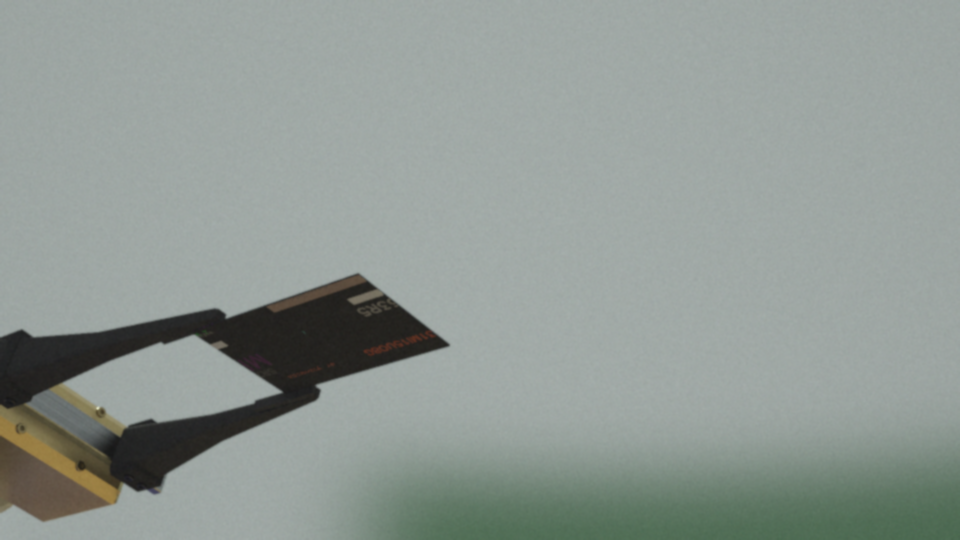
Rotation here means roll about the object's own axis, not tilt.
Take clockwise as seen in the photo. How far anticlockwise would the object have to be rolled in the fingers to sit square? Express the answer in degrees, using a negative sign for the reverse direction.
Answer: -5
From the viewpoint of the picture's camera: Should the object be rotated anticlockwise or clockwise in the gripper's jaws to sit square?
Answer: Clockwise
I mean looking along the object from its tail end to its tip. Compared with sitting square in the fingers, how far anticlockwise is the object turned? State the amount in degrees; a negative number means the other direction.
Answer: -5
